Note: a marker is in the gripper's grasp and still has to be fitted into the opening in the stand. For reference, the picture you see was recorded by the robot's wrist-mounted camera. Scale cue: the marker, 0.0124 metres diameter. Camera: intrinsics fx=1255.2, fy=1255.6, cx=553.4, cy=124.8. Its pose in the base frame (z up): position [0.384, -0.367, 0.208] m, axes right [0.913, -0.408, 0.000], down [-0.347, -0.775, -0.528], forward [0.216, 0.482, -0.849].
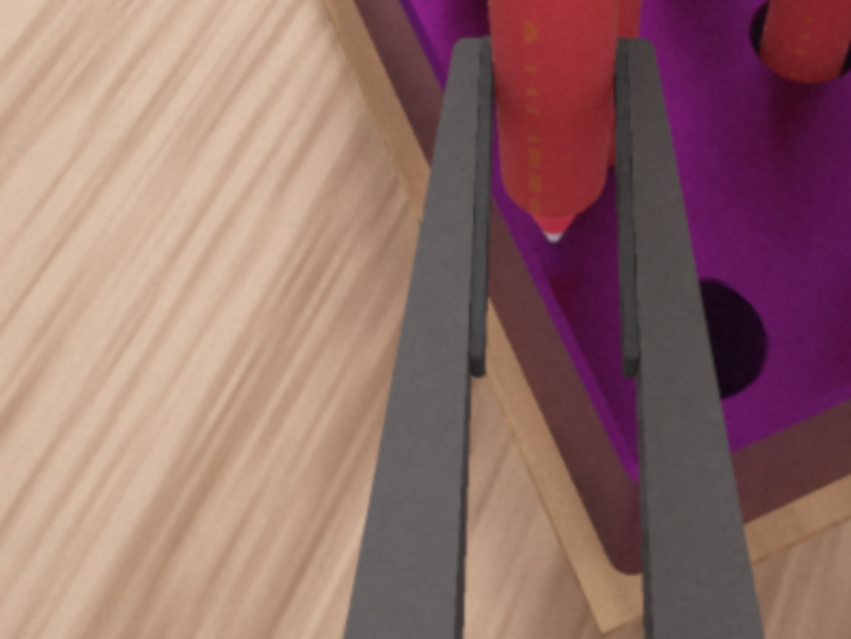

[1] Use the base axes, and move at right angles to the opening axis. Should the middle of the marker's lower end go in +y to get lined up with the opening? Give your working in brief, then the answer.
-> Move right ≈ 20.6 mm, along [0.85, -0.53, 0.00]
Move away from the camera ≈ -10.8 mm, along [0.53, 0.85, 0.00]
y: 20.6 × -0.53 + -10.8 × 0.85 = -20.1 mm
Answer: no

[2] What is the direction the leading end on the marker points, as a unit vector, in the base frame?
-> [0.01, 0.03, -1.00]

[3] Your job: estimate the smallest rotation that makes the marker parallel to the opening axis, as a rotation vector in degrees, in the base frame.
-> [-2, 1, 0]

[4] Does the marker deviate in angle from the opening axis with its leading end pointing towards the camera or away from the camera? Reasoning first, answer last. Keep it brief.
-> If it were straight, the marker would be seen about 27° from end-on
It's seen about 25° from end-on
Its back end leans 27 - 25 = 2° towards the camera, so its leading end points away from the camera
Answer: away

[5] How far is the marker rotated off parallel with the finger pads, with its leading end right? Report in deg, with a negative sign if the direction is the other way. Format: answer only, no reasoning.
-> 0

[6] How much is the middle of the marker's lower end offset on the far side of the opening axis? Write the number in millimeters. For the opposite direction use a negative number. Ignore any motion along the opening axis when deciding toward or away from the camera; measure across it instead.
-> 10.8

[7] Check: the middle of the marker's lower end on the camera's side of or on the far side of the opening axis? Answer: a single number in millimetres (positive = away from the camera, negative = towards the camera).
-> 10.8

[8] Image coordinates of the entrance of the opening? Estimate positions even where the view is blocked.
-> (704, 337)

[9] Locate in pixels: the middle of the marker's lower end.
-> (553, 237)

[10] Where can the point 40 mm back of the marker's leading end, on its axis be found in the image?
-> (553, 72)

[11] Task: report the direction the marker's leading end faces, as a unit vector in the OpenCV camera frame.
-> [0.00, 0.50, 0.86]

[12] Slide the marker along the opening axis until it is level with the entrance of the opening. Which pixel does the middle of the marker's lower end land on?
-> (553, 240)
